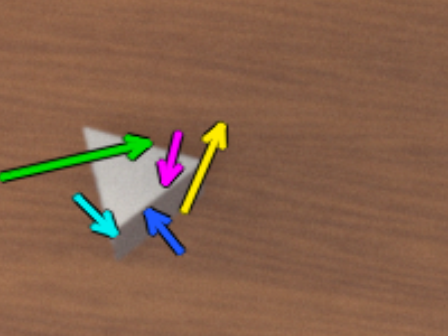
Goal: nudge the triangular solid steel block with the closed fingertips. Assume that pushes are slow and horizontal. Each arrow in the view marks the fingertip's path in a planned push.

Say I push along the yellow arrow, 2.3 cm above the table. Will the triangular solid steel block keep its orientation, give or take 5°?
No.
